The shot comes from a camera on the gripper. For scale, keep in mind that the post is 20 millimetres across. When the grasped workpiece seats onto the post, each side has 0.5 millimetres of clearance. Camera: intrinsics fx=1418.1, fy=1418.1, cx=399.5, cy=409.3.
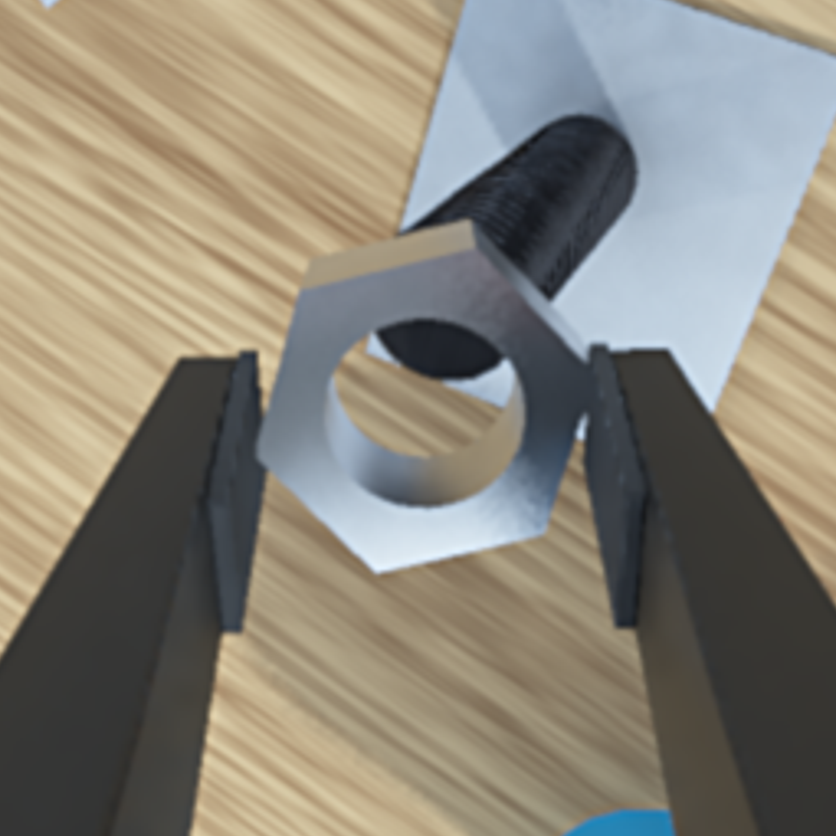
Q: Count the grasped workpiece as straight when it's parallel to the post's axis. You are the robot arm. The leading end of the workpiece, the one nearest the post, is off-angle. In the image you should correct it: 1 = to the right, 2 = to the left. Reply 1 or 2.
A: 1

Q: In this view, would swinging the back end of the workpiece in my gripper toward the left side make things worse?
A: No

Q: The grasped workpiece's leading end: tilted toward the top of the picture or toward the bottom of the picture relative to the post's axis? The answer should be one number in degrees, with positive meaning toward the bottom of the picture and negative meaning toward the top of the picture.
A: 5

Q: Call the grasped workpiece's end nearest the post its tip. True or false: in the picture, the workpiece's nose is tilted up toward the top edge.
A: False

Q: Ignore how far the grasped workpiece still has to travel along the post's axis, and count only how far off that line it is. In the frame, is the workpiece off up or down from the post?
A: down

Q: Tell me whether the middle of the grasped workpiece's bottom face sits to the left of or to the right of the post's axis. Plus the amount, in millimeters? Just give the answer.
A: 0 mm

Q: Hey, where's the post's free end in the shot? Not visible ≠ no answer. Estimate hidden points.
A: (440, 307)

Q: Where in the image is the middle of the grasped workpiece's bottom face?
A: (423, 371)

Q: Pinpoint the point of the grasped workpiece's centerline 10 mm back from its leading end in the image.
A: (423, 396)

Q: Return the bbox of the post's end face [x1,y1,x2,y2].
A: [368, 232, 514, 379]

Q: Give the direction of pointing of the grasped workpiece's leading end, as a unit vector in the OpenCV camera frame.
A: [0.01, -0.30, 0.95]

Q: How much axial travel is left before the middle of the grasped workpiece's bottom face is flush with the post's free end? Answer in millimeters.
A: 6 mm

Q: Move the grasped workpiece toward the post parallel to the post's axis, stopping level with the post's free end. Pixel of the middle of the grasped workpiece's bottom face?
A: (439, 354)
